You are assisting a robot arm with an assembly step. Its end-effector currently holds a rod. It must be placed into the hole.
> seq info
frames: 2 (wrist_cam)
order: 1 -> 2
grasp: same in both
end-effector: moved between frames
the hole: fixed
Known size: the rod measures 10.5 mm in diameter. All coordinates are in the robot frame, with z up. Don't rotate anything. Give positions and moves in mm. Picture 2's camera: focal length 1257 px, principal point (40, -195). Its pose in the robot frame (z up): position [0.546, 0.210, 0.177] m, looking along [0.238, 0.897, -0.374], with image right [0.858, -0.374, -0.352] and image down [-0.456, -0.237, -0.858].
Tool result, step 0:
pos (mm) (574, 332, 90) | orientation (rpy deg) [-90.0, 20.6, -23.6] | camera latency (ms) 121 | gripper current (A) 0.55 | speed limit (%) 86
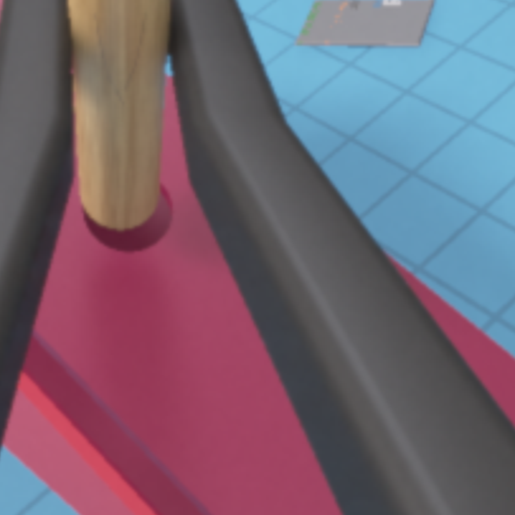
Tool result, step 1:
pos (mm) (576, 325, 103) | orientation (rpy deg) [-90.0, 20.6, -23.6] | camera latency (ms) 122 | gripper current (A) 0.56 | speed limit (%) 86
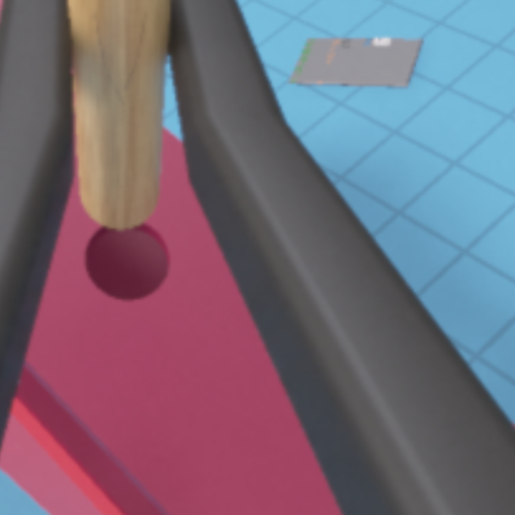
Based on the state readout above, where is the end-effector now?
(576, 325, 103)
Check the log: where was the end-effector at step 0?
(574, 332, 90)
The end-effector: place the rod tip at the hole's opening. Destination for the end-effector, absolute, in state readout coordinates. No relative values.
(575, 335, 83)
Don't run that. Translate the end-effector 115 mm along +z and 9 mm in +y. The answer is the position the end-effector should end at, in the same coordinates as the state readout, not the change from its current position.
(576, 334, 218)
